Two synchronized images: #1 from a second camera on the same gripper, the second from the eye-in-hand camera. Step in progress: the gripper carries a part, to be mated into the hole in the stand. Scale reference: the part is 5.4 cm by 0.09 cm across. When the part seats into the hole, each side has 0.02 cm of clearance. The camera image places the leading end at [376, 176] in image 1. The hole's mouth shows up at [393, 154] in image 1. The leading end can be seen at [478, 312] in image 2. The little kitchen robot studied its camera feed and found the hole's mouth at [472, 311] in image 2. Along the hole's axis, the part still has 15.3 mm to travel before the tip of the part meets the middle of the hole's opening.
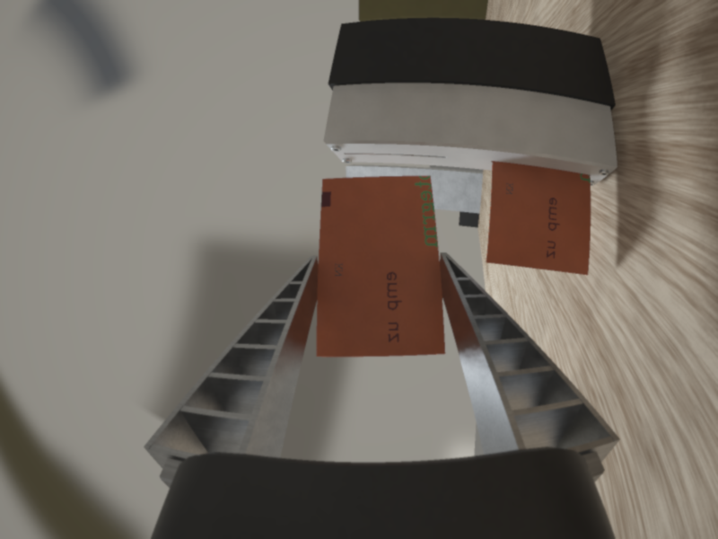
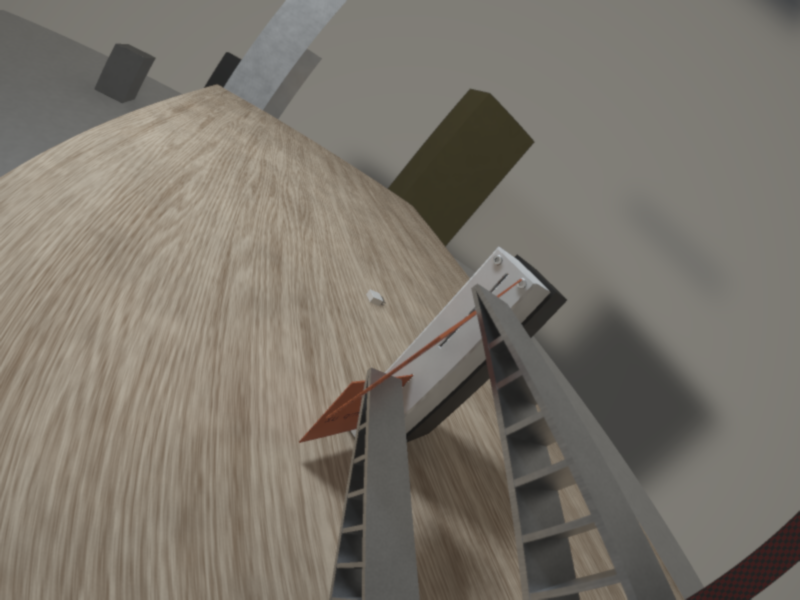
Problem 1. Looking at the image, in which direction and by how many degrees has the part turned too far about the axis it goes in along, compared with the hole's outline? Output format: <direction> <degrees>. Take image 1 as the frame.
clockwise 12
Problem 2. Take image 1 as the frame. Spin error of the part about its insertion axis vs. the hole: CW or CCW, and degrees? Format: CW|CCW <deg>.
CW 12
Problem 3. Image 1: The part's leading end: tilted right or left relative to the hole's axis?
Left
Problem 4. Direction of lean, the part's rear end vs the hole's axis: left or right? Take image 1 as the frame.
Right
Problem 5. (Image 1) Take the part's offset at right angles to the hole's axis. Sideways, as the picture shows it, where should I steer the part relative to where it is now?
Further right
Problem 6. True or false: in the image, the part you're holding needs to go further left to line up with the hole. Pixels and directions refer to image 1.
False
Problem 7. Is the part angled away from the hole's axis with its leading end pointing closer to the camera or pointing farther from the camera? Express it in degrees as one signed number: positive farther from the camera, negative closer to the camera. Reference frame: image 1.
16
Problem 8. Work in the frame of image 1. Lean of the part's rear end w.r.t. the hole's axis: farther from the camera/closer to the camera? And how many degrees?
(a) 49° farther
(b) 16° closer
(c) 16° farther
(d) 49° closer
b
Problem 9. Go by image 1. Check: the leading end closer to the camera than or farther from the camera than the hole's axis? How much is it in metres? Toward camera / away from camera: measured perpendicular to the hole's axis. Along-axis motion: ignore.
0.0061 m closer
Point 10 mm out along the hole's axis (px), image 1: [391, 172]
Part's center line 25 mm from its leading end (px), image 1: [377, 221]
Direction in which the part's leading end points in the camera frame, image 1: [-0.01, -0.95, 0.30]
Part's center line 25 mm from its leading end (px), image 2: [458, 326]
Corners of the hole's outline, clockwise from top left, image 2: [505, 274], [506, 276], [441, 346], [440, 344]
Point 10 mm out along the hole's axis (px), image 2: [464, 310]
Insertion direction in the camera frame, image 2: [0.55, 0.10, 0.83]
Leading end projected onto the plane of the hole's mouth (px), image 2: [489, 314]
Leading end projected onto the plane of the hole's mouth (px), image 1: [379, 148]
